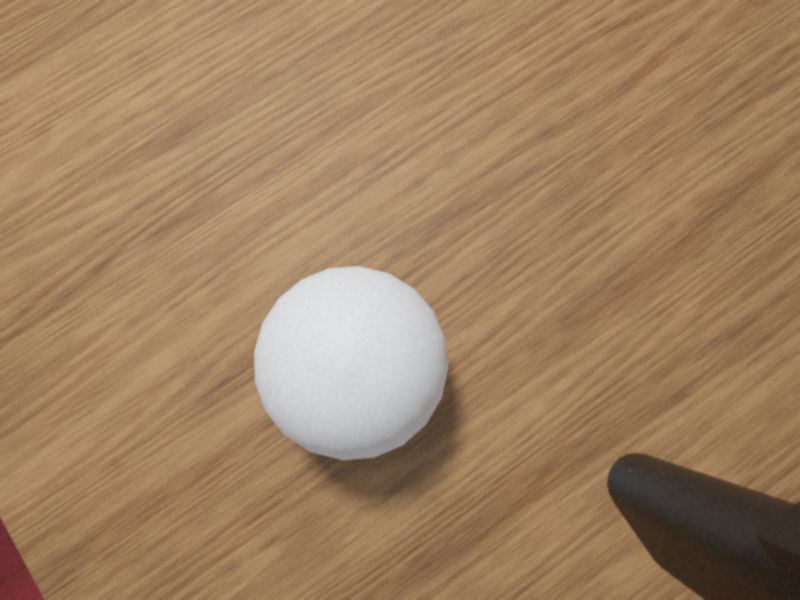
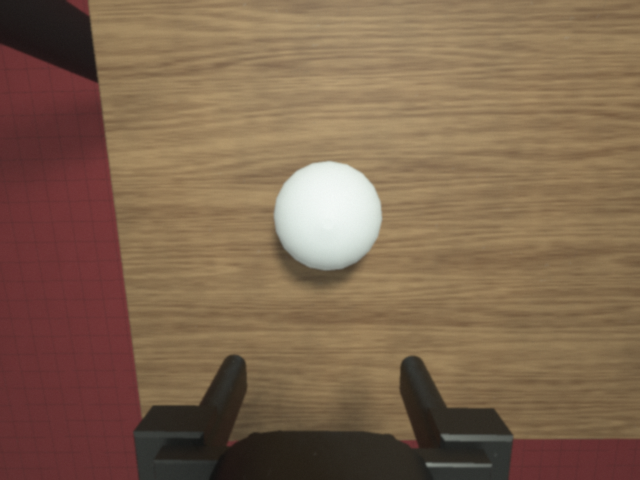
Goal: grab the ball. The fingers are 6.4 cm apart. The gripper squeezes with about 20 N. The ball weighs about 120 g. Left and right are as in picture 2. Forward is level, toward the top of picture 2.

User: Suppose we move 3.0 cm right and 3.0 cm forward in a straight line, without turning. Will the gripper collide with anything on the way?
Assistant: No
